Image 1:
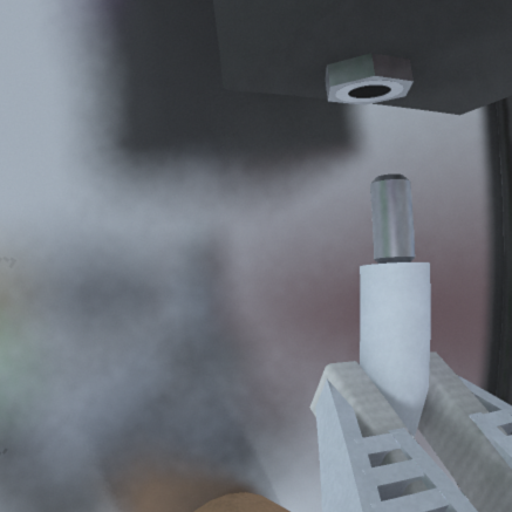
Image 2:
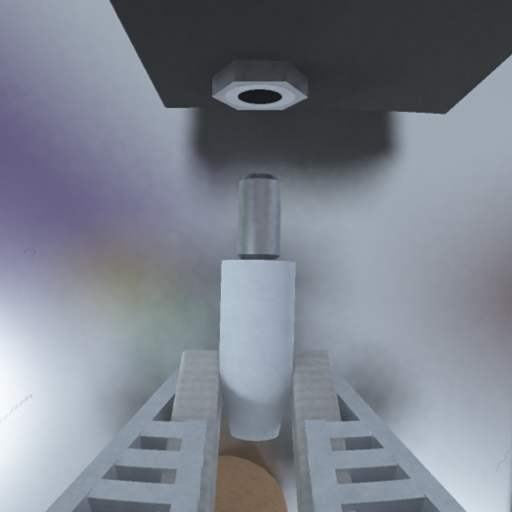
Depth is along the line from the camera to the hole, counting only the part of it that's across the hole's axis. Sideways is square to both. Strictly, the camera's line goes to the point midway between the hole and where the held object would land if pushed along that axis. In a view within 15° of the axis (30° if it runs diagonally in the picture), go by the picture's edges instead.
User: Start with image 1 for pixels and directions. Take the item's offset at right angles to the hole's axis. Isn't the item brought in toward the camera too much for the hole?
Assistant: Yes
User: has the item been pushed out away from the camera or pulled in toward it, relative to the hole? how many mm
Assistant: pulled in toward the camera, 1.5 mm
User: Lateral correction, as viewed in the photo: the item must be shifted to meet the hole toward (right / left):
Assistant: Left
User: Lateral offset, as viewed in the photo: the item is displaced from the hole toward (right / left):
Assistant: Right
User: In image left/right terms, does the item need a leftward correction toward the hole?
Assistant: Yes
